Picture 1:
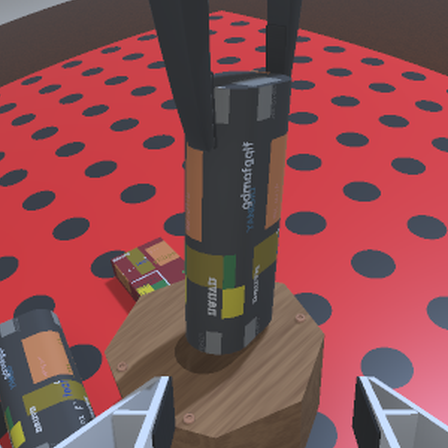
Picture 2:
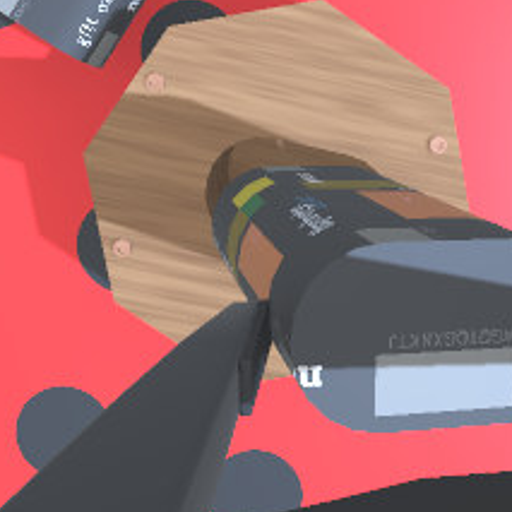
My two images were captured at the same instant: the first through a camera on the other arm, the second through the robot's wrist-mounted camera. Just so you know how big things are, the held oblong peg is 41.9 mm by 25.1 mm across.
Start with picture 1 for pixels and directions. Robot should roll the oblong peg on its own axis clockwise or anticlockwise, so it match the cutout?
clockwise

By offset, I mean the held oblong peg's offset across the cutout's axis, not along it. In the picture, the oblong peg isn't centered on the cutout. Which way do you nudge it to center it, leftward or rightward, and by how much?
Leftward, 4.4 mm

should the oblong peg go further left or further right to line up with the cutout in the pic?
further left

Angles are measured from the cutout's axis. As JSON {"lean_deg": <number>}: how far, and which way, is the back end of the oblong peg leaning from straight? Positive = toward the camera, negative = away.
{"lean_deg": -12}

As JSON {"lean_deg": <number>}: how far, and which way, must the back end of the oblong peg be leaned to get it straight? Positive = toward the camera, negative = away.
{"lean_deg": 12}

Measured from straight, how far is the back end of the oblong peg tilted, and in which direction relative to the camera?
12°, away from the camera

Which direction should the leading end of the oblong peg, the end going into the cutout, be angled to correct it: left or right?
right

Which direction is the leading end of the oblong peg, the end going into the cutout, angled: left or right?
left
